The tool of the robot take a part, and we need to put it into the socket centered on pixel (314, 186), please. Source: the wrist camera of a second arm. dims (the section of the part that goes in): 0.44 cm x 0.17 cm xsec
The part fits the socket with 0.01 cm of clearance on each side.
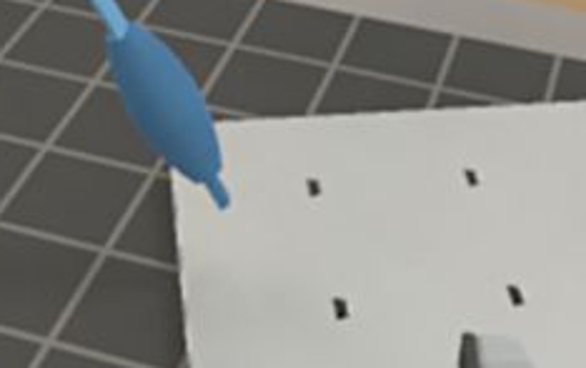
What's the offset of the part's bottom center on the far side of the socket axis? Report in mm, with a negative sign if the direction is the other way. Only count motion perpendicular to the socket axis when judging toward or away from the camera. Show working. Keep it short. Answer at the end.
Bottom at [225, 202], socket at [314, 186]
Gap along the axis ≈ 10.1 mm
Pushed straight in, it lands at [225, 250]
Its miss has a component of 66.3 px to the near side
Scale that way ≈ 4.17 px/mm
Offset = 66.3 / 4.17 = 15.9 mm
Final answer: -15.9
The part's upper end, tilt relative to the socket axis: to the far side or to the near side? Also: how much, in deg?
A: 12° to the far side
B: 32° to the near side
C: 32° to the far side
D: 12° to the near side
A
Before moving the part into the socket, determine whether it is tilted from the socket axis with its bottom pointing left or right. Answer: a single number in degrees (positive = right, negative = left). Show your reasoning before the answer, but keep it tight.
Bottom at [225, 202]
30 mm back along its center line: [126, 40]
If it were straight, that would be at [226, 40]
The difference has a component of 103.5 px left
At about 7.13 px/mm, that's 103.5 / 7.13 = 14.5 mm
Its upper end leans asin(14.5 / 30) = 29° that way, so its bottom points right
Final answer: +29
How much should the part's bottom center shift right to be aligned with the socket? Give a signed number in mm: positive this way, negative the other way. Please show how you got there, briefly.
Bottom at [225, 202], socket at [314, 186]
Gap along the axis ≈ 10.1 mm
Pushed straight in, it lands at [225, 250]
Its miss has a component of 86.4 px left
Scale that way ≈ 6.15 px/mm
Offset = 86.4 / 6.15 = 14.0 mm
Final answer: +14.0
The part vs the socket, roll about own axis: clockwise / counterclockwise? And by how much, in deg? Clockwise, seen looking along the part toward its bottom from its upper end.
Unclear from this view: probably between 17° clockwise and 17° counterclockwise. A closer look or another angle would help.
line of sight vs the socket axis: 49°
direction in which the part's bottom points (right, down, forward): [0.45, 0.79, 0.41]
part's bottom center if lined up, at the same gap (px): [317, 140]
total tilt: 31°
